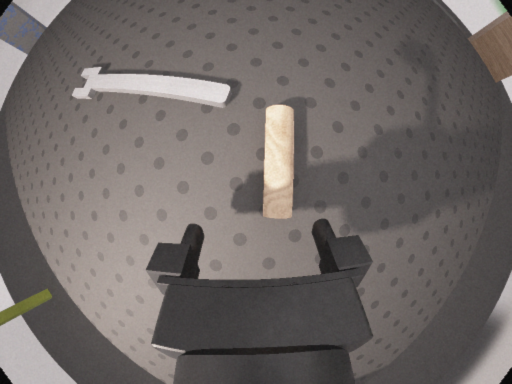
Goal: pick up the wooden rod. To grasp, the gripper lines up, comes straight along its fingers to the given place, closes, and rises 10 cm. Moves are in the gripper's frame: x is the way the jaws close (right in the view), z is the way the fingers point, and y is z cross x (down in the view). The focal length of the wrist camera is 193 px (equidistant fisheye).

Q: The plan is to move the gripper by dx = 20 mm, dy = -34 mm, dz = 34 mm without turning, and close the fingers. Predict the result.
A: It slips out of the fingers as they lift.

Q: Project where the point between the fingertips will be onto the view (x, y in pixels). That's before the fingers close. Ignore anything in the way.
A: [280, 168]

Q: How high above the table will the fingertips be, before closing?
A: 23 mm

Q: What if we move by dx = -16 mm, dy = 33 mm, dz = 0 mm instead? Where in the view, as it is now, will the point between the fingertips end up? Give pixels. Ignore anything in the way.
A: [240, 258]

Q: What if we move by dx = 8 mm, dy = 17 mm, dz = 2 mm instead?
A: [268, 243]

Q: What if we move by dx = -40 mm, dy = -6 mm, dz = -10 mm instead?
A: [201, 234]
